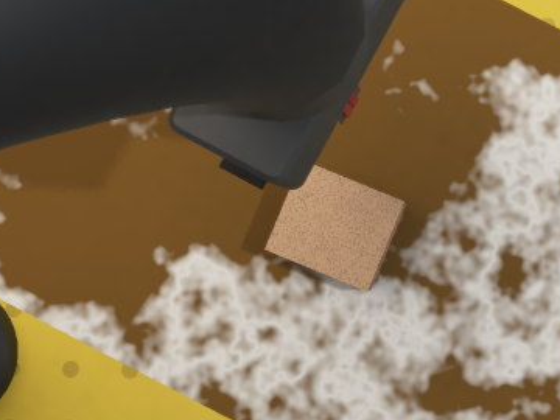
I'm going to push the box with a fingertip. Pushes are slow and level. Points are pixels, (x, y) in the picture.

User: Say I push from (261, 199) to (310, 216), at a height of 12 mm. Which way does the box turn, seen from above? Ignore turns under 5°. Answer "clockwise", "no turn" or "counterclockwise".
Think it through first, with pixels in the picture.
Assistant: In the picture, it goes mostly right.
The center of mass is at (337, 226).
The push's line passes through the center of mass.
Pushing right, through the center of mass, slides it with almost no turn.
Answer: no turn
